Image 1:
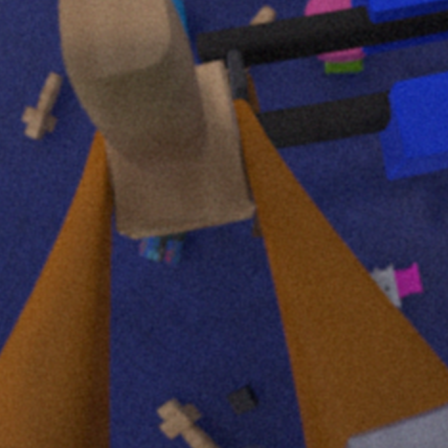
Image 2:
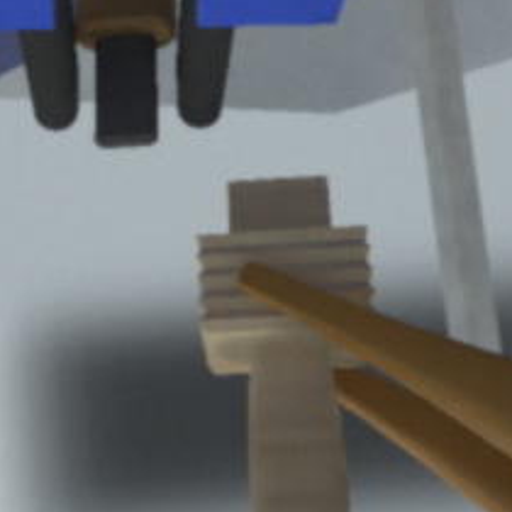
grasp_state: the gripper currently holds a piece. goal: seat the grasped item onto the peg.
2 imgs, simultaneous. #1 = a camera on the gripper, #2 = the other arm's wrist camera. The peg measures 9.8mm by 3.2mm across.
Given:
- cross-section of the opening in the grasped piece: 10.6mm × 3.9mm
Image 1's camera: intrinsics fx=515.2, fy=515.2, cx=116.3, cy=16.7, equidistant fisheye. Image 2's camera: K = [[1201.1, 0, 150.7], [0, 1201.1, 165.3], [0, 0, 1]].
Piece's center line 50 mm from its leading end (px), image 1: (145, 87)
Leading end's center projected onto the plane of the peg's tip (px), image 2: (276, 180)
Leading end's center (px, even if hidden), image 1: (187, 175)
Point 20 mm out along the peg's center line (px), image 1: (235, 24)
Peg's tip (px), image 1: (237, 67)
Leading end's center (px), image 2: (277, 190)

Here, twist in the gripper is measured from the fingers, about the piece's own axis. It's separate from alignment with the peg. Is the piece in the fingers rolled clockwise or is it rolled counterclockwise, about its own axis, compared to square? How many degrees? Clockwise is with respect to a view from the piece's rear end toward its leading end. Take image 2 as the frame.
0°
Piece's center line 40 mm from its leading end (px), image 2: (295, 439)
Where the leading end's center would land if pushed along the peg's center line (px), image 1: (188, 177)
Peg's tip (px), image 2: (126, 145)

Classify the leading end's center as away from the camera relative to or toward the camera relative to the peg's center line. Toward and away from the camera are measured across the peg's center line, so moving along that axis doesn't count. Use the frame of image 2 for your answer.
Away

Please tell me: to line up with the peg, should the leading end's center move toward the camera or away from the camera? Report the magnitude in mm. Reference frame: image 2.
Toward, 14.1 mm
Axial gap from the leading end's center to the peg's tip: 1.7 mm

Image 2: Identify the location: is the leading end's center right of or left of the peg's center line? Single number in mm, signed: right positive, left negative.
23.0

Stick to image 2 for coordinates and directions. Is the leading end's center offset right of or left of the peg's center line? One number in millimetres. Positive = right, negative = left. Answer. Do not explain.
23.0
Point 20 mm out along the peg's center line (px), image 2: (127, 269)
